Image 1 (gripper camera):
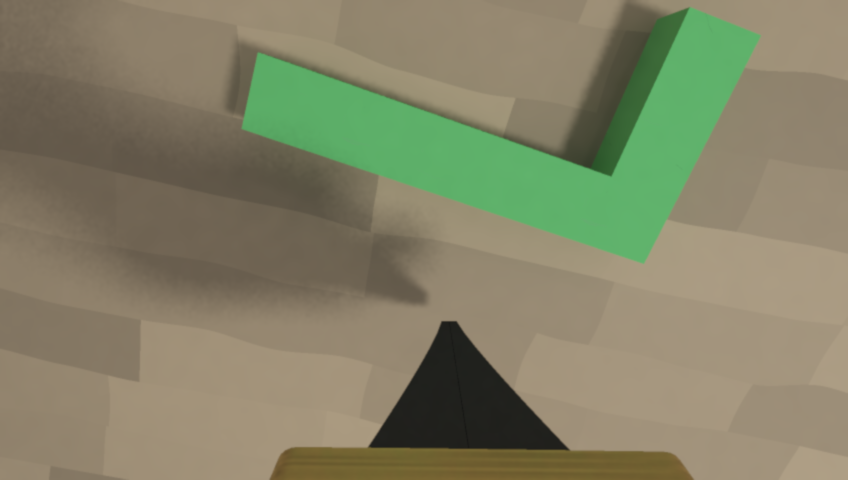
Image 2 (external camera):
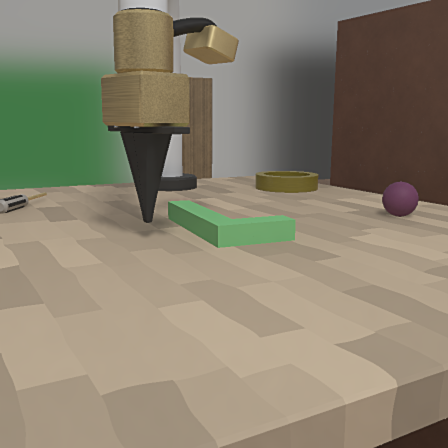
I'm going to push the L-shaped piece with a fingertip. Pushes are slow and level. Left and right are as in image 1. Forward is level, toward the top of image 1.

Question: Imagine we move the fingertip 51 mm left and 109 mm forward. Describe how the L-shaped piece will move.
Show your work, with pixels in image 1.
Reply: The push goes from (448, 326) to (293, 17).
In image 1, it goes mostly up.
The center of mass is at (515, 147). Projected to the push's height, it's at (519, 149).
The push's line passes left of the center of mass.
Pushing up, left of the center of mass, turns it clockwise.
Answer: It slides, and turns clockwise by about 20° (seen from above).

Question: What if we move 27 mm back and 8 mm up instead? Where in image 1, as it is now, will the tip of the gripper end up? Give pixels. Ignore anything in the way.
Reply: (448, 398)

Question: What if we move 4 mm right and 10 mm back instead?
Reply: (458, 349)

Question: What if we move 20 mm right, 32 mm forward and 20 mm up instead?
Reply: (516, 265)

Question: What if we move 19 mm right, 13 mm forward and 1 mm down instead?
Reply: (499, 295)

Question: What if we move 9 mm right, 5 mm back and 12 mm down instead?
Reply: (468, 323)
